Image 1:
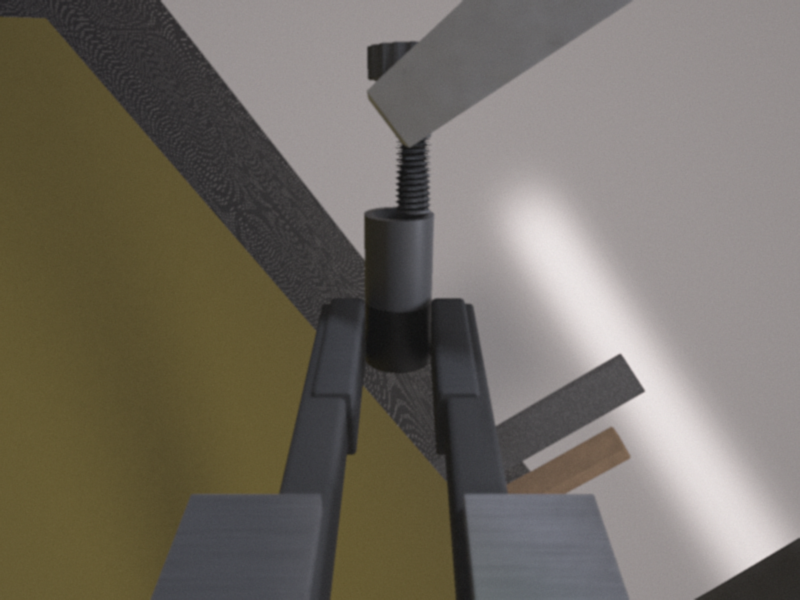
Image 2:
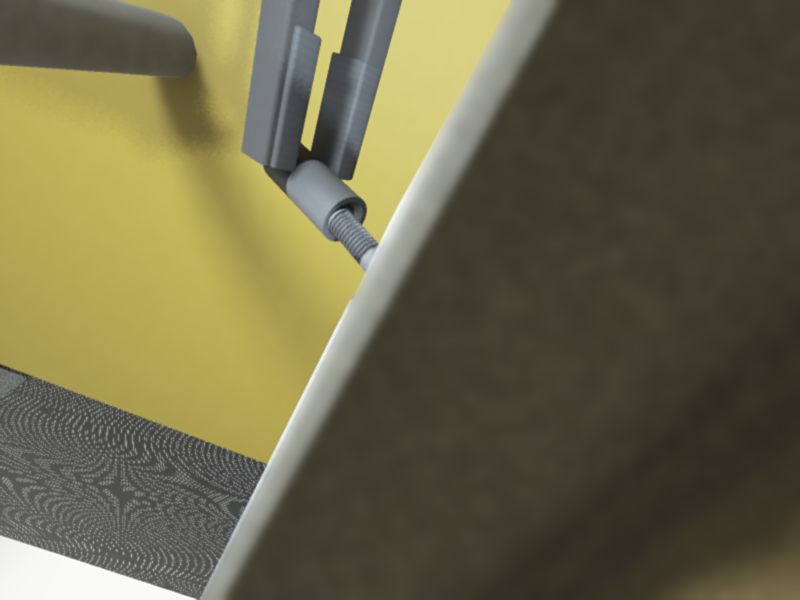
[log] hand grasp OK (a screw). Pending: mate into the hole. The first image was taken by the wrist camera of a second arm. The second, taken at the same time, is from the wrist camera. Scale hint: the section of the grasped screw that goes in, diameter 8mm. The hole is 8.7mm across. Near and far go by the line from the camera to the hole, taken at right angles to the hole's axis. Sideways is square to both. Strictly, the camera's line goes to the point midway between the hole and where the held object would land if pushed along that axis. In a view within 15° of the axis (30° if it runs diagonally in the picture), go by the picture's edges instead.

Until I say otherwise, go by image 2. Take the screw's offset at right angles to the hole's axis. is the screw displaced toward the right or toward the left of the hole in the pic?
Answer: toward the left

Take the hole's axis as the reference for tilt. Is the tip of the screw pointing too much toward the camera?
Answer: Yes

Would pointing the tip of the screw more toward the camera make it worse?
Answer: Yes

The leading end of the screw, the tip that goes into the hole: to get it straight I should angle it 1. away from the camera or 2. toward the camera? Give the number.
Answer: 1

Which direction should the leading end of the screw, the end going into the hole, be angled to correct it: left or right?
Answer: left

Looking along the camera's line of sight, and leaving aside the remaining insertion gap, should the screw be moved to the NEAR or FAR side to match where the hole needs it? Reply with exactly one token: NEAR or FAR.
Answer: FAR

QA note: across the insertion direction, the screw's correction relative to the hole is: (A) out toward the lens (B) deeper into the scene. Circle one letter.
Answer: B
